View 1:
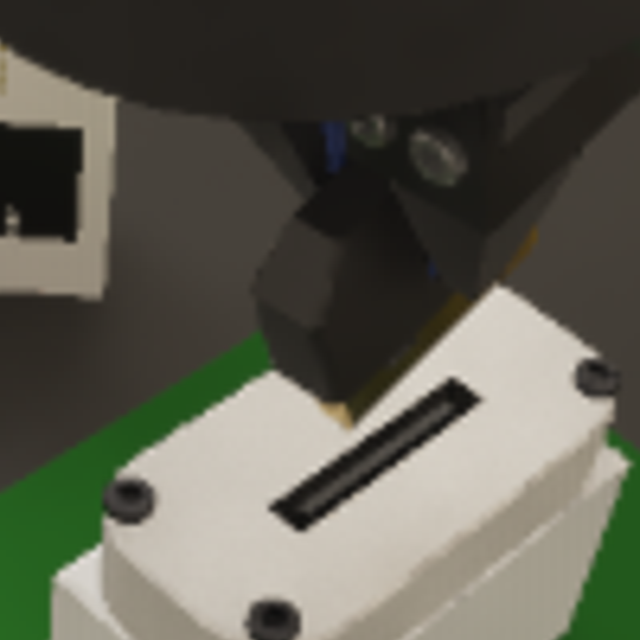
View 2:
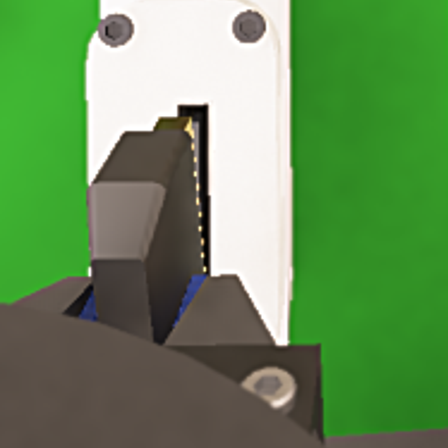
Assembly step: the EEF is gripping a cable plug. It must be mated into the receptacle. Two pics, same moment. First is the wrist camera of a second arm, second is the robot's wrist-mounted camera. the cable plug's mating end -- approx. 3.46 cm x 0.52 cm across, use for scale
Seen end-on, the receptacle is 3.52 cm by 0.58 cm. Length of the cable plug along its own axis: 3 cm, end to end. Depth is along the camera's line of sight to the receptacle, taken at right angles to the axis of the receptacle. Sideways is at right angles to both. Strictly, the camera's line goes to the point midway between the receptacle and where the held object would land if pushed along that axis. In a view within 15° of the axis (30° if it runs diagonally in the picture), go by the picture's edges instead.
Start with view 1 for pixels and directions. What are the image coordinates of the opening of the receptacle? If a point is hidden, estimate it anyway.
(380, 452)
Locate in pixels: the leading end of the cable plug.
(432, 325)
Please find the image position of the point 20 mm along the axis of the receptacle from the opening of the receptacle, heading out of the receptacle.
(406, 336)
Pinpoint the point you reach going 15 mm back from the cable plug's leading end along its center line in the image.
(416, 242)
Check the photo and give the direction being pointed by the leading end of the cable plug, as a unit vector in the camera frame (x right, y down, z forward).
[0.29, 0.61, 0.74]
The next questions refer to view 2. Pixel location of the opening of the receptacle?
(194, 196)
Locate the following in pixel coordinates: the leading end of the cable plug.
(183, 210)
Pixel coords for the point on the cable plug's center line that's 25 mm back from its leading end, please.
(138, 316)
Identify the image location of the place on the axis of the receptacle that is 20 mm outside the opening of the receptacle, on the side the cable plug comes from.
(178, 231)
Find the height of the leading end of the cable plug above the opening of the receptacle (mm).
20.4 mm
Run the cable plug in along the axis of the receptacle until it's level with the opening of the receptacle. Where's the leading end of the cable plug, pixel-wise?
(199, 177)
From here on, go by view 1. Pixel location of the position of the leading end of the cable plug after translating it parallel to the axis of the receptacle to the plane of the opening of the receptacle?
(404, 442)
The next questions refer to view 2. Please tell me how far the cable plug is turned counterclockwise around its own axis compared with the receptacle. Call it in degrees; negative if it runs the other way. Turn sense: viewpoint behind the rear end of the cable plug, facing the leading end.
+1
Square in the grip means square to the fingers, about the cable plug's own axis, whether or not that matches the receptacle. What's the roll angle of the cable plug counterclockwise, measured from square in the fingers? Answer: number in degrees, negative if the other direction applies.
0
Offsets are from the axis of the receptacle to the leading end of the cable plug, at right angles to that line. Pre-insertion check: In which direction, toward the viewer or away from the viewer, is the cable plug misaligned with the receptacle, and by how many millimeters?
Toward the viewer, 3.6 mm
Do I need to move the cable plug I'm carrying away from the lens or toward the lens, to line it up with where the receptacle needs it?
I need to move it away from the lens.
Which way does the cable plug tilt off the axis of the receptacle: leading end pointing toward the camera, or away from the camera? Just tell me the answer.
toward
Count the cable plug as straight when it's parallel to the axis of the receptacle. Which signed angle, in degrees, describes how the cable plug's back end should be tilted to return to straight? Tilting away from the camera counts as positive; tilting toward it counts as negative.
-19°
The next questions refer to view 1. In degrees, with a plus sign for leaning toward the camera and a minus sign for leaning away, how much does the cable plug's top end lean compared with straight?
+11°
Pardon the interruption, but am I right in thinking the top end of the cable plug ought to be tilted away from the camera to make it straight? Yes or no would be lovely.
Yes
